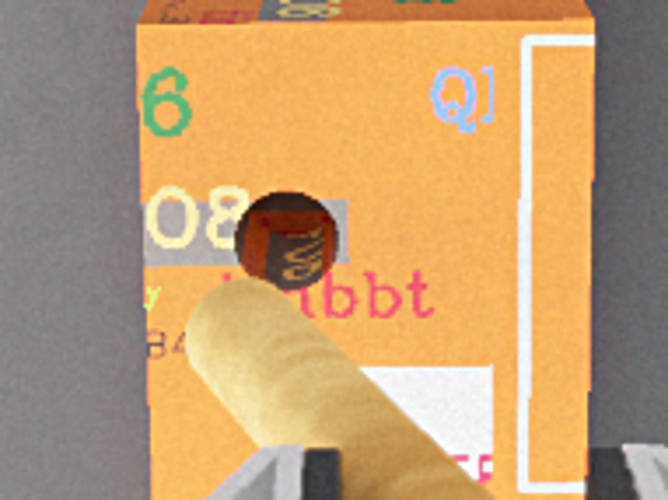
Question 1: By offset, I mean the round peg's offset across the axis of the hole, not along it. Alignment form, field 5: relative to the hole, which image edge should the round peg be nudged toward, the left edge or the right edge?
Right edge
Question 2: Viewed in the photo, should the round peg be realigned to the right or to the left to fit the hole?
Right
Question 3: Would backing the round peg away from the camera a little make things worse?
No
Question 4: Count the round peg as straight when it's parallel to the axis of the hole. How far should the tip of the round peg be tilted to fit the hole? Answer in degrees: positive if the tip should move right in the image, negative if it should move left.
+21°
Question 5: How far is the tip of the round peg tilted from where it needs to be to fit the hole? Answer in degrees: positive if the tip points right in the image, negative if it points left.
-21°
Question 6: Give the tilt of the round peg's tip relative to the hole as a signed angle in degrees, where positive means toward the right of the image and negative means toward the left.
-21°
